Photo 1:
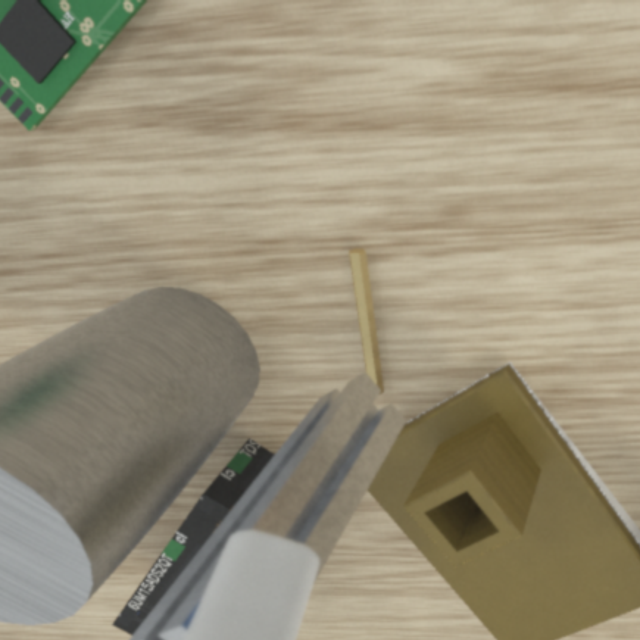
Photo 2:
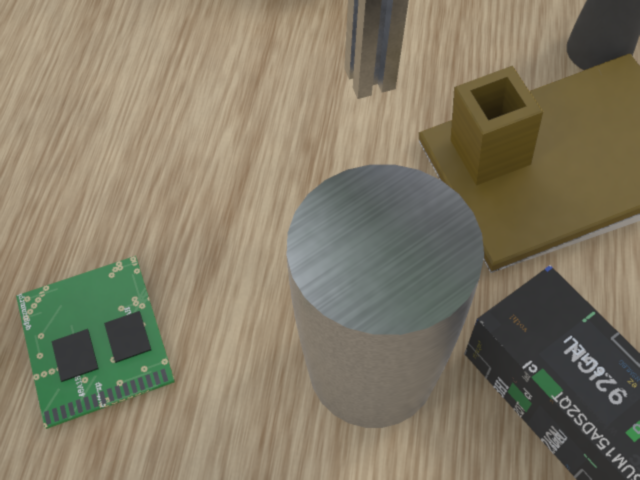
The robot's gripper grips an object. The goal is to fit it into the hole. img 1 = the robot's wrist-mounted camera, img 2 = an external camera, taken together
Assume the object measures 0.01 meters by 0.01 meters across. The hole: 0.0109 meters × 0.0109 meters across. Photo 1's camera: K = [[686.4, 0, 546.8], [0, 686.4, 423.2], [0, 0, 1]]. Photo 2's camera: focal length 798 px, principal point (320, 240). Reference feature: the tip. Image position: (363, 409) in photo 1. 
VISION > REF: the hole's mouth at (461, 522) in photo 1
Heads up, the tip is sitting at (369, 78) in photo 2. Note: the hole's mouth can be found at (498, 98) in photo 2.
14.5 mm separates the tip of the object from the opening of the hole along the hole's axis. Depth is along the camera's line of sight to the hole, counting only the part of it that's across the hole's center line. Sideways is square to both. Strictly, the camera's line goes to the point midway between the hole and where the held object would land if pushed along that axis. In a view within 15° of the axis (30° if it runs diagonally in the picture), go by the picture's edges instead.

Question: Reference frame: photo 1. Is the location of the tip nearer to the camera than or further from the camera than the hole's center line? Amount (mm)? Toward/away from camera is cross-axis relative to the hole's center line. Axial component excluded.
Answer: 22.0 mm nearer
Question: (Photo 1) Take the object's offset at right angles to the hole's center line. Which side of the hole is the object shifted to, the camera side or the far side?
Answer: The camera side, 22.0 mm.
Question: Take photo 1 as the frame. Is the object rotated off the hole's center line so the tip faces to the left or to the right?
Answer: Left
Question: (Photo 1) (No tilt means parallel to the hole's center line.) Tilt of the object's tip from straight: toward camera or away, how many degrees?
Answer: Toward, 6°
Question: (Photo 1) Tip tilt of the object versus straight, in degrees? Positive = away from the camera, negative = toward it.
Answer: -6°
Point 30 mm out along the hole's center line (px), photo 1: (413, 634)
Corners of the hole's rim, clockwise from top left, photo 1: (423, 512), (466, 490), (499, 531), (456, 552)
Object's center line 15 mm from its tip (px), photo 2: (373, 38)
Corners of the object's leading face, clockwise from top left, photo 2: (344, 68), (381, 58), (395, 89), (357, 99)
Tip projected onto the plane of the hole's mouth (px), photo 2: (372, 114)
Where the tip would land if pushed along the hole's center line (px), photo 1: (394, 372)
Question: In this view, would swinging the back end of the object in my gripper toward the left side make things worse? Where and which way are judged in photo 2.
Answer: No
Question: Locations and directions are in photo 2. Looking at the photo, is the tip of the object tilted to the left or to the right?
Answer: To the left.
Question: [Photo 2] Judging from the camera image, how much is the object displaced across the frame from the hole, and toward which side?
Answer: 32.6 mm toward the left
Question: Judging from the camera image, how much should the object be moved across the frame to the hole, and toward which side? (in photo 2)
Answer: 32.6 mm toward the right
